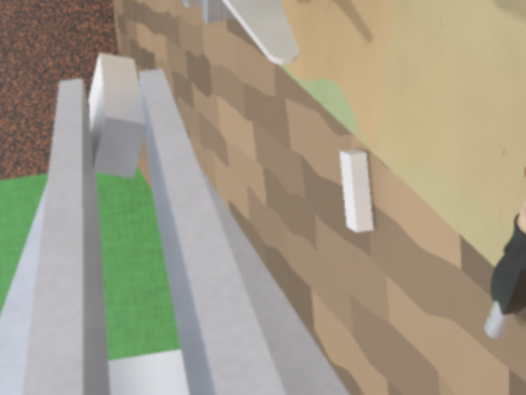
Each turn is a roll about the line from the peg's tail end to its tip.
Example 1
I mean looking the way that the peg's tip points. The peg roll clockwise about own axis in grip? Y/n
Yes

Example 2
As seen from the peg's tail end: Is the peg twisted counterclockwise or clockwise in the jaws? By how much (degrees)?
Clockwise, 19°
